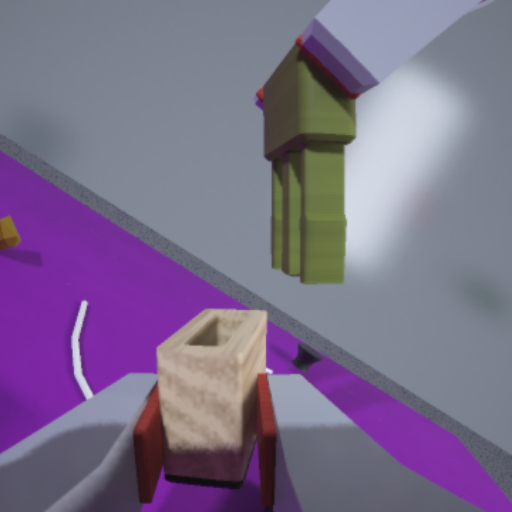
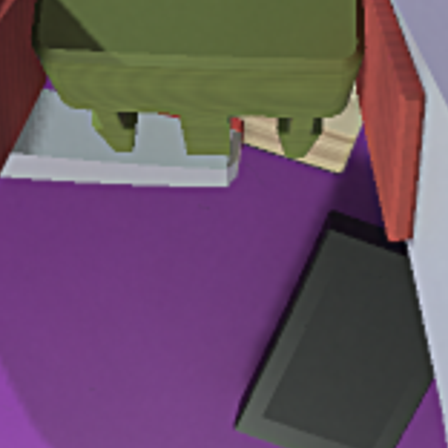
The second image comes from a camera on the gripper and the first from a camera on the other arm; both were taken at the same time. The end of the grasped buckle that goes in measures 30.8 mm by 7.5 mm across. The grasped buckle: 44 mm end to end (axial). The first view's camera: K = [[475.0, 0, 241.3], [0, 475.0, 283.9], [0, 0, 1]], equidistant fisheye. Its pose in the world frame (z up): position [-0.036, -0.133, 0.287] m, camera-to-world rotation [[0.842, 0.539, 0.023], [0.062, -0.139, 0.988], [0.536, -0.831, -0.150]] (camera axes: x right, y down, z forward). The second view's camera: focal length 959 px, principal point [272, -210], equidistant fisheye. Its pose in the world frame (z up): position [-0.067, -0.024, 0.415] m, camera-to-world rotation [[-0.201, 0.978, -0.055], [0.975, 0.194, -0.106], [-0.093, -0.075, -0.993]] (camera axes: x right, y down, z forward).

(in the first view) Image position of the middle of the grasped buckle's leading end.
[303, 274]
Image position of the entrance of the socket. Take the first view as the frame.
[220, 326]
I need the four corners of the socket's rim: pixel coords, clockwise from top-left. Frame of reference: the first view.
[181, 344], [217, 312], [249, 313], [223, 346]
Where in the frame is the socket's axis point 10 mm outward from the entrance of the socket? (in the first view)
[219, 280]
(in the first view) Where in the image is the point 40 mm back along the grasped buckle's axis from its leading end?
[302, 80]
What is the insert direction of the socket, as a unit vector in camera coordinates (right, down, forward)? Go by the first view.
[0.00, 0.99, 0.14]
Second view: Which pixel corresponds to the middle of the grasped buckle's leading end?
[209, 131]
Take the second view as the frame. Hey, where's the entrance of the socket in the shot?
[255, 55]
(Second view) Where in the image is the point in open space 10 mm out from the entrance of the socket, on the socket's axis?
[256, 33]
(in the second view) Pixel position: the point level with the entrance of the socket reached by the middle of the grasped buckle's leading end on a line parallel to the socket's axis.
[212, 151]
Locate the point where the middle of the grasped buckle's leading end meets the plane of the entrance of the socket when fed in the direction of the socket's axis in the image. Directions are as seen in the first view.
[302, 331]
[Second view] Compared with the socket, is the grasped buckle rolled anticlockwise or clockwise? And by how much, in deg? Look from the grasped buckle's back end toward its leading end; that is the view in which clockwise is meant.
anticlockwise, 18°
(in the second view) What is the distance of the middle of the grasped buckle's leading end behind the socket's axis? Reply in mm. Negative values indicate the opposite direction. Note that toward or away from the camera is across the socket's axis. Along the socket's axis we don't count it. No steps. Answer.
-16.0
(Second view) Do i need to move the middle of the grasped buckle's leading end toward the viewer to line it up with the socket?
no
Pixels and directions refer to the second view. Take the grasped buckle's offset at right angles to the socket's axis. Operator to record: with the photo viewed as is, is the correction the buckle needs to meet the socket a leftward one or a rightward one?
Rightward
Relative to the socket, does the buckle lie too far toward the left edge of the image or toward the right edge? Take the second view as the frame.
It lies too far toward the left edge.
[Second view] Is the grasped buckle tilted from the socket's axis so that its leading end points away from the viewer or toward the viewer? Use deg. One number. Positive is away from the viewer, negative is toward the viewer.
0
